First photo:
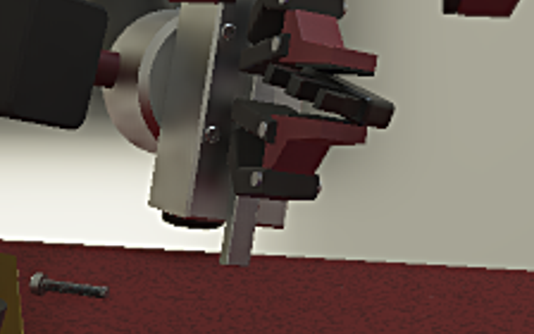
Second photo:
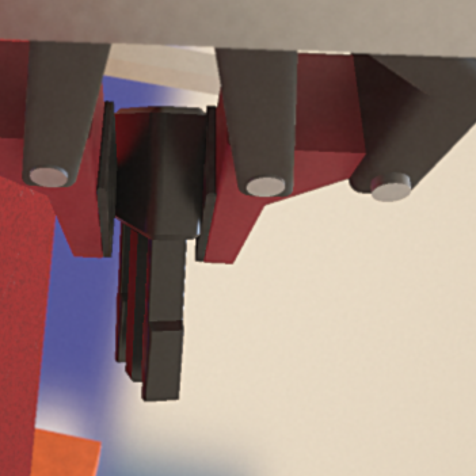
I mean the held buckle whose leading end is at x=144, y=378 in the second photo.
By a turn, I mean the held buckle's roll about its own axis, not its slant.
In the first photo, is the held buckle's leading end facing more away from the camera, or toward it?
toward

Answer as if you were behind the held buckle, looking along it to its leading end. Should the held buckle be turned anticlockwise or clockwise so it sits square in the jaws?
clockwise
